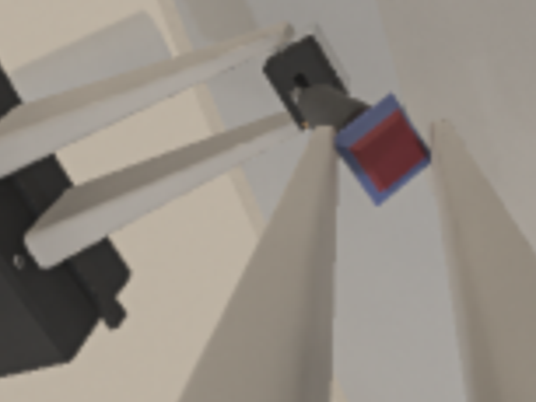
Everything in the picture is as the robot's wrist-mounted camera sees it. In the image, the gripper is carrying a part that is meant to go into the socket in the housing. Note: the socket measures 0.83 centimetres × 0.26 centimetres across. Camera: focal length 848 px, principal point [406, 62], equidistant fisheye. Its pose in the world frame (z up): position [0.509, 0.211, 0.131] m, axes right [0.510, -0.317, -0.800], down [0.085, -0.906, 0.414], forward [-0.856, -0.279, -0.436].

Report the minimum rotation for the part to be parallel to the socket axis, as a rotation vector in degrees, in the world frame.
[0, -24, 0]
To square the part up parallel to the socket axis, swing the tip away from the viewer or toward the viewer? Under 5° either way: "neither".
toward
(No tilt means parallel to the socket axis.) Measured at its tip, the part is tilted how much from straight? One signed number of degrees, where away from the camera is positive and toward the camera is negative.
+14°
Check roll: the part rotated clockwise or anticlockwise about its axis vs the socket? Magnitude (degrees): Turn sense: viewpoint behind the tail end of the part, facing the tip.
Hard to tell from this view: probably between 11° clockwise and 18° anticlockwise. I'd look again from closer, or from another side.
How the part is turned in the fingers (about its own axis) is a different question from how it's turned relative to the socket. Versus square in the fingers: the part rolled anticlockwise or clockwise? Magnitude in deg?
Hard to tell from this view: somewhere between 24° anticlockwise and 53° anticlockwise. A closer look or another angle would help.
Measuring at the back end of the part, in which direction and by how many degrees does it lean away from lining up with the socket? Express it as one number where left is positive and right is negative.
-20°
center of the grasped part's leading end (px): [301, 103]
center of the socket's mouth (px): [305, 87]
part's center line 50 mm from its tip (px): [380, 148]
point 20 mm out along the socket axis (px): [298, 113]
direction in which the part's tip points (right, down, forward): [-0.42, -0.13, 0.90]
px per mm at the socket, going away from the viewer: 3.6
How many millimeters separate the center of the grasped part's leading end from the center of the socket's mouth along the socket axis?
Unclear from this far: about 9 to 32 mm. A closer look would help.
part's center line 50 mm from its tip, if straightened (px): [279, 187]
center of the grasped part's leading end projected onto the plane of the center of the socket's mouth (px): [305, 87]
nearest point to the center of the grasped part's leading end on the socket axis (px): [301, 103]
